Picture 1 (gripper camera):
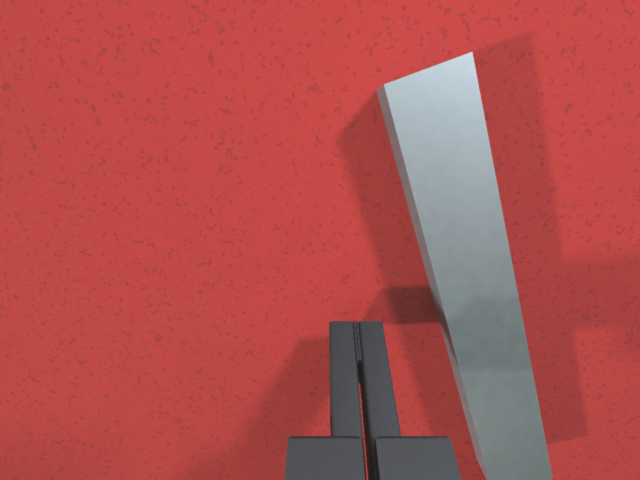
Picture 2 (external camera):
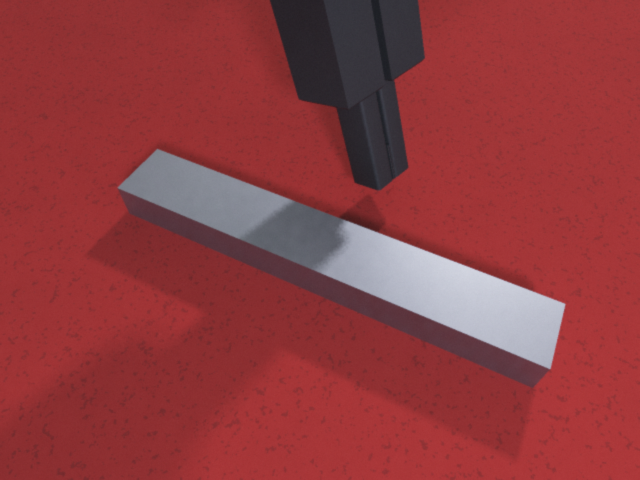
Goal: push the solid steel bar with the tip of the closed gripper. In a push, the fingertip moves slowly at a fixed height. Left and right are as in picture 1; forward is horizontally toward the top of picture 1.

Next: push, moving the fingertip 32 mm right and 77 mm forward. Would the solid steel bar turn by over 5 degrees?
Yes

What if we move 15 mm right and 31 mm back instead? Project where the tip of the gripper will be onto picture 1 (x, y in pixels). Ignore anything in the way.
(389, 401)

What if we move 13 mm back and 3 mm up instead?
(354, 367)

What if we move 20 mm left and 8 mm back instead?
(301, 352)

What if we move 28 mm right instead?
(429, 334)
